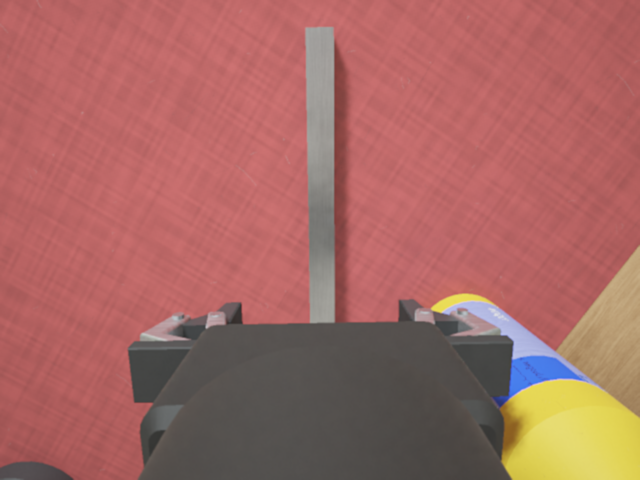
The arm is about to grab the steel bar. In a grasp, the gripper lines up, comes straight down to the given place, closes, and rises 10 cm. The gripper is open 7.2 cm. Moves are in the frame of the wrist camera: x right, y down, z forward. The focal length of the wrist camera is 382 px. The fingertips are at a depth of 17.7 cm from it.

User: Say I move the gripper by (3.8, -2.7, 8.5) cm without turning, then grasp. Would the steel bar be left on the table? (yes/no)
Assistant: yes

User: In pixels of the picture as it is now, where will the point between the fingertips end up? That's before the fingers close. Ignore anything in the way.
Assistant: (375, 253)
